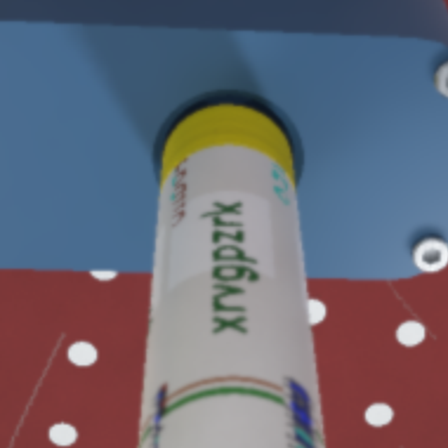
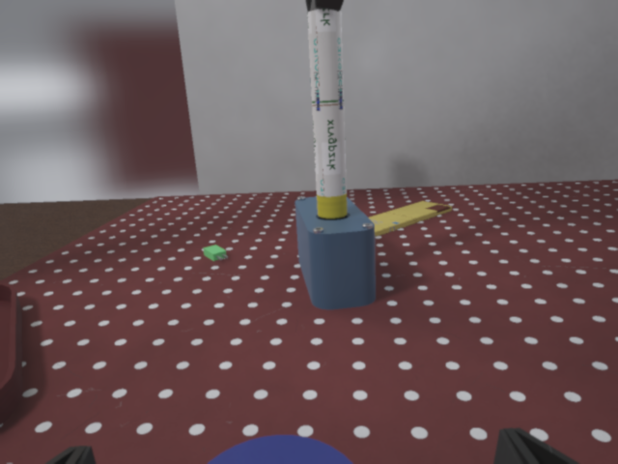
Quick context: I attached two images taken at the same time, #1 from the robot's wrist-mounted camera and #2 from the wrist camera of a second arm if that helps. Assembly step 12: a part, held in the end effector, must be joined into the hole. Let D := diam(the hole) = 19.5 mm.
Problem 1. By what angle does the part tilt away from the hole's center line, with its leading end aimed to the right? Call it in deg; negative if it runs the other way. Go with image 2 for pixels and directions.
0

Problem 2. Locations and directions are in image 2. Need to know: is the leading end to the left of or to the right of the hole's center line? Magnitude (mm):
0.2 mm left

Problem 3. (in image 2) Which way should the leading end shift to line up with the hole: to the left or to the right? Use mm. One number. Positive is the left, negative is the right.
-0.2
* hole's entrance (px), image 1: (228, 160)
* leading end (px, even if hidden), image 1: (227, 161)
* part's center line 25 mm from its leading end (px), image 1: (228, 245)
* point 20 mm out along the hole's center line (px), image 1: (229, 225)
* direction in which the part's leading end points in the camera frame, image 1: [-0.03, -0.50, 0.86]
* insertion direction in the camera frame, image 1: [-0.03, -0.50, 0.86]
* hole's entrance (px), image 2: (332, 215)
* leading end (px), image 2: (332, 215)
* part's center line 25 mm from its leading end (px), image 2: (330, 176)
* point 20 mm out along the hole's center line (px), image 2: (331, 184)
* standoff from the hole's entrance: 0.2 mm
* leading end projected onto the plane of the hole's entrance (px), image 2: (332, 215)
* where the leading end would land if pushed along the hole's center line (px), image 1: (227, 161)

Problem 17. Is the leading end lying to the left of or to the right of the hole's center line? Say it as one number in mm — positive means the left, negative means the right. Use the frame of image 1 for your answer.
0.1
